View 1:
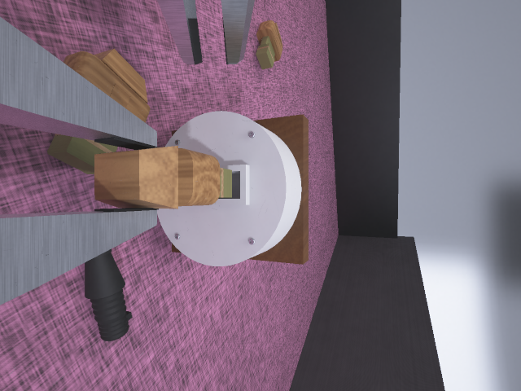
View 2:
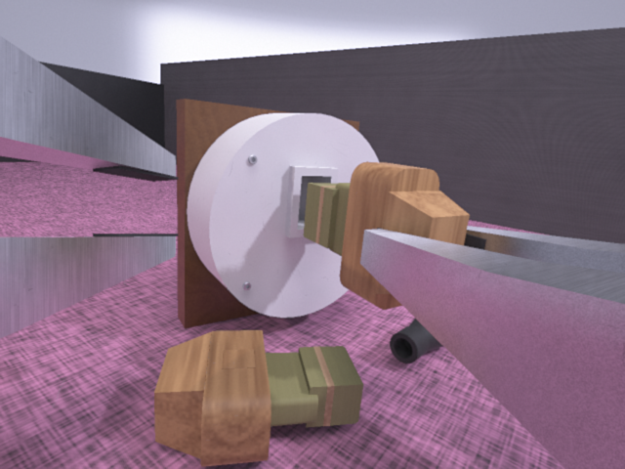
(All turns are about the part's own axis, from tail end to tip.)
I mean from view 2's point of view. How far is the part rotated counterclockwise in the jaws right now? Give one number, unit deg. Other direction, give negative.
0
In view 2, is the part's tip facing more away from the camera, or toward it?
Away
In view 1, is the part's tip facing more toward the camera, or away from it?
Away
